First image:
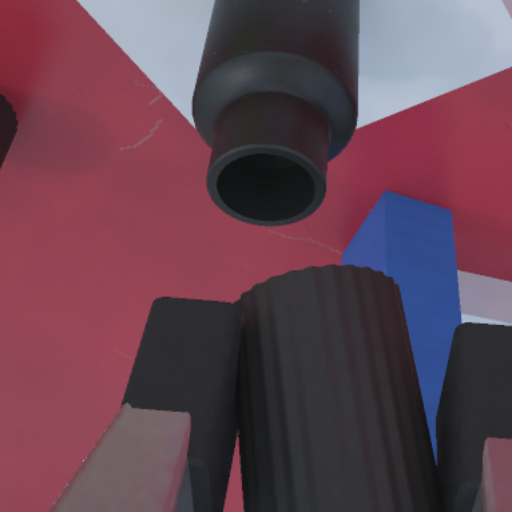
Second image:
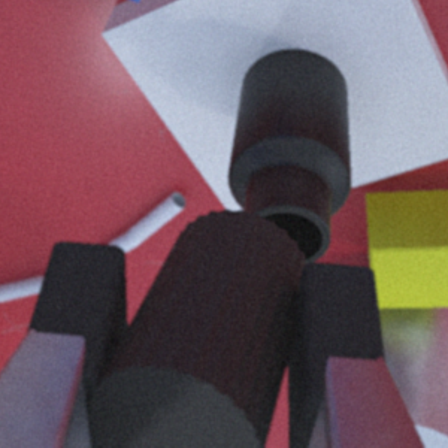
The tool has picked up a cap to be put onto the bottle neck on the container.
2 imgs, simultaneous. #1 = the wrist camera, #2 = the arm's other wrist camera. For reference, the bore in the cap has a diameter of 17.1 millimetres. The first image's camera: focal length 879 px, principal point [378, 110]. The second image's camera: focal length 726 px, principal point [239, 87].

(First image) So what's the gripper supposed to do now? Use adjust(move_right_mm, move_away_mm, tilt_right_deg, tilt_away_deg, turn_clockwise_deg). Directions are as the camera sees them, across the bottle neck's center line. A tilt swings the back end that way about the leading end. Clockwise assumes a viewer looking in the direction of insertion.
adjust(-7.5, -6.4, -11, -9, 0)

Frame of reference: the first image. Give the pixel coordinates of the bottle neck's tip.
[266, 188]

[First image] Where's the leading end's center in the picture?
[316, 307]

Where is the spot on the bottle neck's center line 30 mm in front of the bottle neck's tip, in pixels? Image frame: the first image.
[240, 401]

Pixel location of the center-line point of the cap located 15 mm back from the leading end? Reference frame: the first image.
[333, 428]

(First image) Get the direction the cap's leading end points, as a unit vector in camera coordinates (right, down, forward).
[-0.17, -0.78, 0.61]

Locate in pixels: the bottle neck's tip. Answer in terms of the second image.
[285, 238]

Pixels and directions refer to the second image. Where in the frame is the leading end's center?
[240, 267]

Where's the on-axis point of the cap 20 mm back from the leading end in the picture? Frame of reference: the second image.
[200, 365]

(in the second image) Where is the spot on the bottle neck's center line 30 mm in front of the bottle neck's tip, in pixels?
[276, 400]

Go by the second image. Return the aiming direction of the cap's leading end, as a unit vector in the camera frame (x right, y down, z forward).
[0.25, -0.41, 0.87]

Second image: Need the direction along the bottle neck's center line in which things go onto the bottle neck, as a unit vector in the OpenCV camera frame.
[0.09, -0.58, 0.81]

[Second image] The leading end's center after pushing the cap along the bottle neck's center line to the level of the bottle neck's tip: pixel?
[247, 205]

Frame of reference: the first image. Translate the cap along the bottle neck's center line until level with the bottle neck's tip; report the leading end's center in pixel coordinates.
[320, 225]

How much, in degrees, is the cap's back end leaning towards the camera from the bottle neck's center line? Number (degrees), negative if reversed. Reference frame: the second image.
10

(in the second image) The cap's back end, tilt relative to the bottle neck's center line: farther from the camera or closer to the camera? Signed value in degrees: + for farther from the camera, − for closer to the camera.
-10
